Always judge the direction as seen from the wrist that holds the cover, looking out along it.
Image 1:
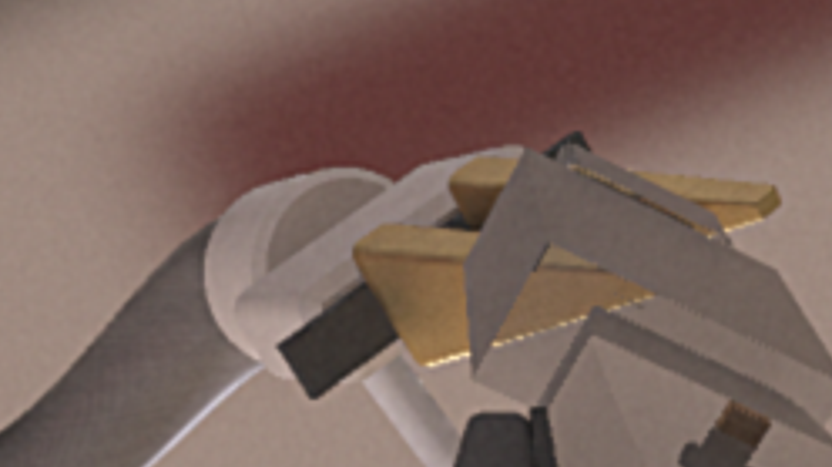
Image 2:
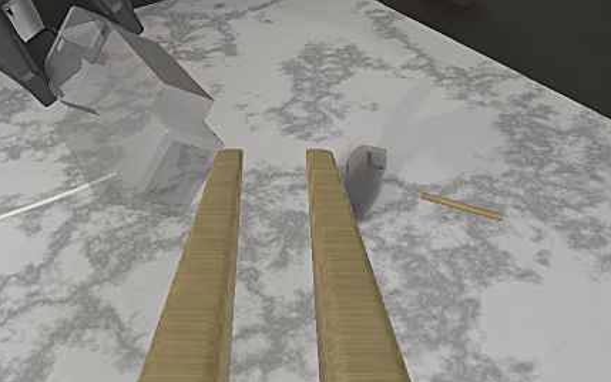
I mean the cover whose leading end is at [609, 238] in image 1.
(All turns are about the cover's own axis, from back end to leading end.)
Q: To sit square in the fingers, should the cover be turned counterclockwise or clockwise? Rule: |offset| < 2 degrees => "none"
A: Counterclockwise
